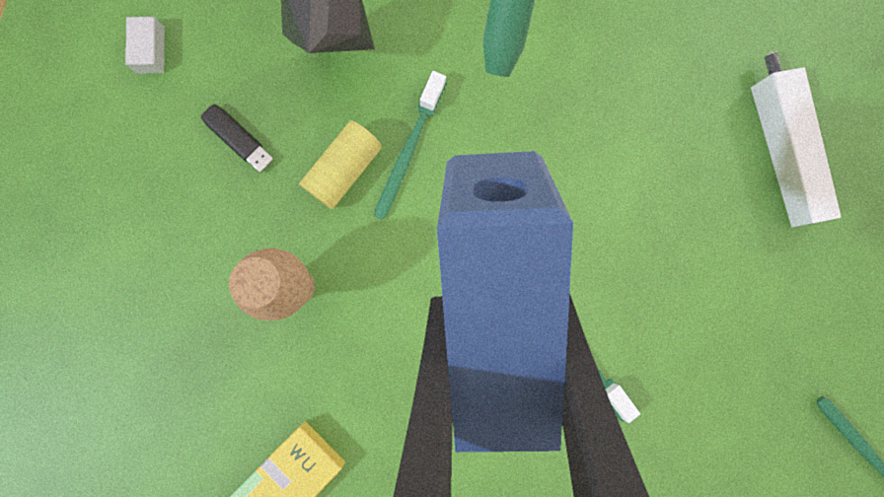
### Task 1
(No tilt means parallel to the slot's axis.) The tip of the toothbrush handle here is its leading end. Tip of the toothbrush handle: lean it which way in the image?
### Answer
Right

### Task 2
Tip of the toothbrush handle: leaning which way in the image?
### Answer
Left

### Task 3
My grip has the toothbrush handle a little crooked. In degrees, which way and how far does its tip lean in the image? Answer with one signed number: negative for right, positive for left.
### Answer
13°

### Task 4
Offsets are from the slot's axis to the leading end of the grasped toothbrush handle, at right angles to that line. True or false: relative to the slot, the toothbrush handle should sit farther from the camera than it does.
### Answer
False

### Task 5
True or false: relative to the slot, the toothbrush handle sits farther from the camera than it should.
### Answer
True
